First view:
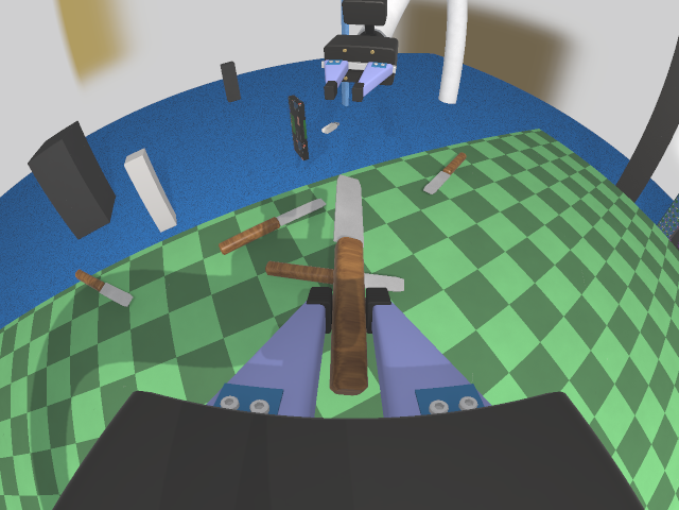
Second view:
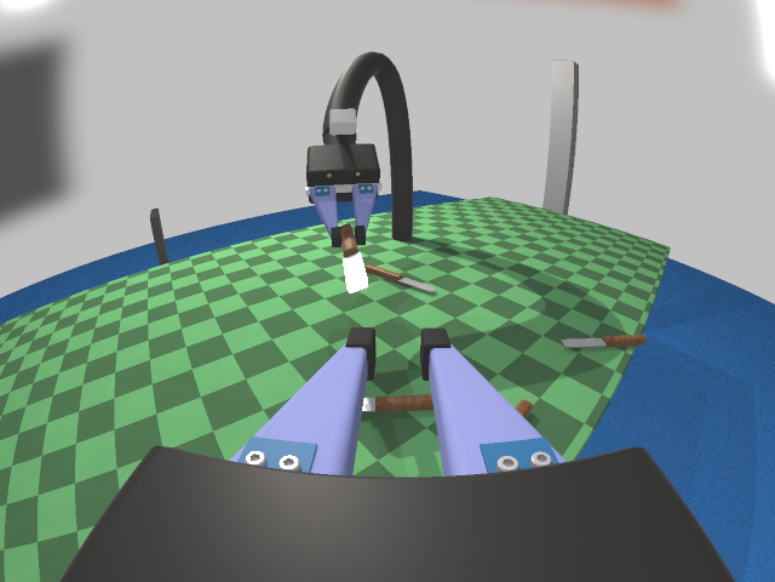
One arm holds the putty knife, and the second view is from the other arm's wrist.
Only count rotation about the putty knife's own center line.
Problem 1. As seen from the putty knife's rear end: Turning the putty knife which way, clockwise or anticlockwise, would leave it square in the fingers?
anticlockwise
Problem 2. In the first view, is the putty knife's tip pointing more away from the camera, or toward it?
away
